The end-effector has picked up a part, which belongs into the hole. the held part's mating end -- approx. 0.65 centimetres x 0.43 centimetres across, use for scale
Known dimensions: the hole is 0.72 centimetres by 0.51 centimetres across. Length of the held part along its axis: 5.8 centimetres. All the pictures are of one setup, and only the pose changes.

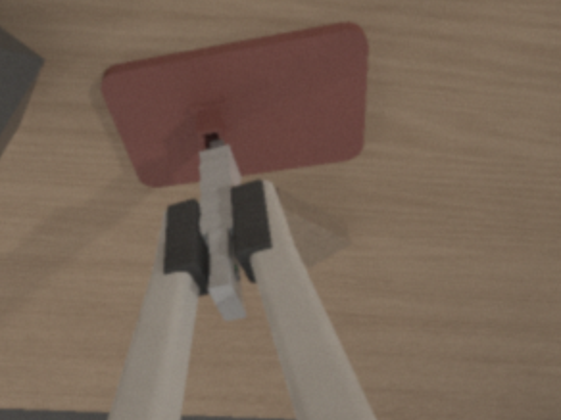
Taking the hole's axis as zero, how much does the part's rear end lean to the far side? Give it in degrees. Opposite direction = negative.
-6
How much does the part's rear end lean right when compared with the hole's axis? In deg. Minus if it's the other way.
0
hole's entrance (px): (212, 141)

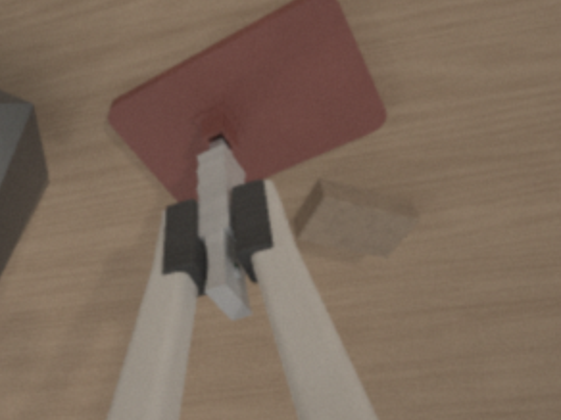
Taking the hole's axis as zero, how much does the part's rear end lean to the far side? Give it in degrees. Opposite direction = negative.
0
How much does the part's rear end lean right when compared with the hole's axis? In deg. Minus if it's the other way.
0
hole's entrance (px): (220, 143)

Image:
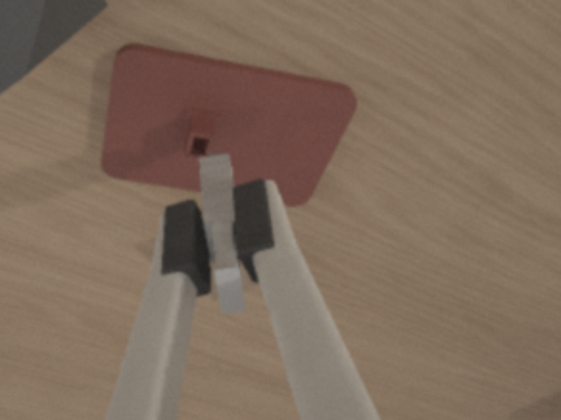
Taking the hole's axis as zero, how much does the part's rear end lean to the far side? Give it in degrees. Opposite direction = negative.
-9
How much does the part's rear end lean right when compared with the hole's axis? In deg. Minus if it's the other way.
2
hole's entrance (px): (199, 146)

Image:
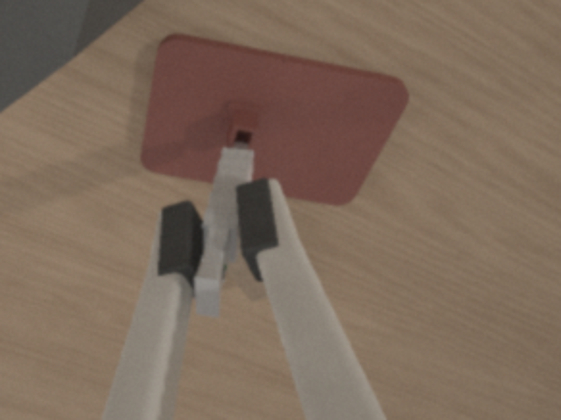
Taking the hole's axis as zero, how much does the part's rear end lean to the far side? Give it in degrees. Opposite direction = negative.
-2
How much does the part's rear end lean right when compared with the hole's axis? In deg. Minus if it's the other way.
-8
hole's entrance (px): (242, 140)

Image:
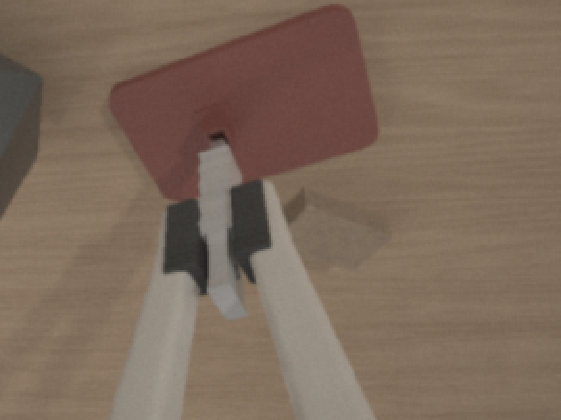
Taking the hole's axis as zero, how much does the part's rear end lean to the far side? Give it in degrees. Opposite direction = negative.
0
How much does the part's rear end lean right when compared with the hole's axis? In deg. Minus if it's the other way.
0
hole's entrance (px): (219, 141)

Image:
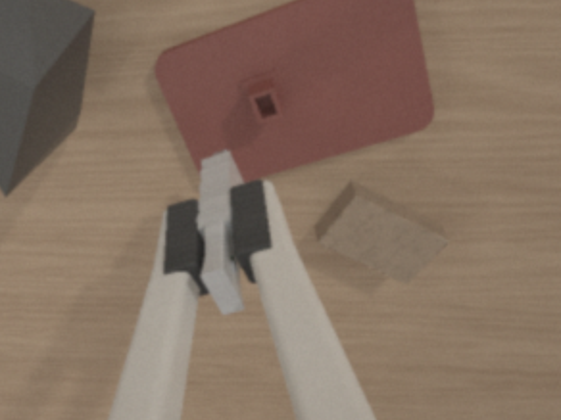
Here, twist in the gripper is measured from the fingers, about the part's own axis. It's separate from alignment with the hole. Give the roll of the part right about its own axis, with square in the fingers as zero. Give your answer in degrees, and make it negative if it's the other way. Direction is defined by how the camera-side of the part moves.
-2
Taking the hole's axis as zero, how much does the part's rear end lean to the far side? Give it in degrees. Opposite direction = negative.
3
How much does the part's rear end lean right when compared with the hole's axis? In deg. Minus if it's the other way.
2
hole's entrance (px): (266, 106)

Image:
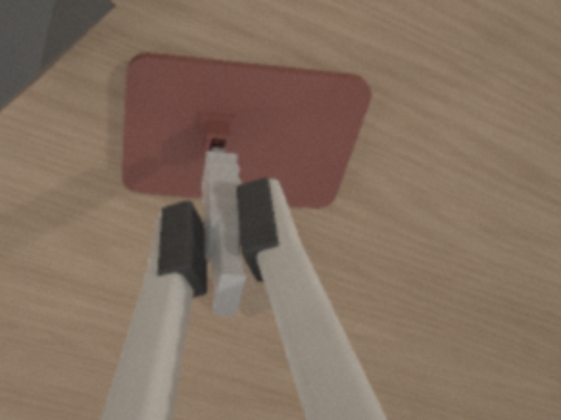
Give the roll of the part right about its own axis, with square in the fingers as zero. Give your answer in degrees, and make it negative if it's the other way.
29
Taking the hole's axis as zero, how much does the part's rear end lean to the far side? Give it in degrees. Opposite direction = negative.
0
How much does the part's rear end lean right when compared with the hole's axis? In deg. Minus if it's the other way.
0
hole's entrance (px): (217, 148)

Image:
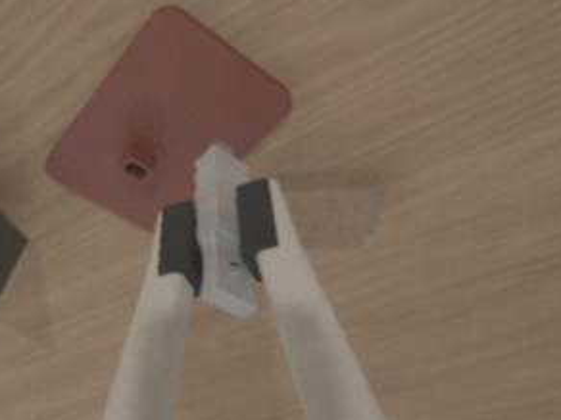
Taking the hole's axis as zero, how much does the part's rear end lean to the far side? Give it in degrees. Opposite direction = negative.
1
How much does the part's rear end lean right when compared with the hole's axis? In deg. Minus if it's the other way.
2
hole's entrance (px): (135, 171)
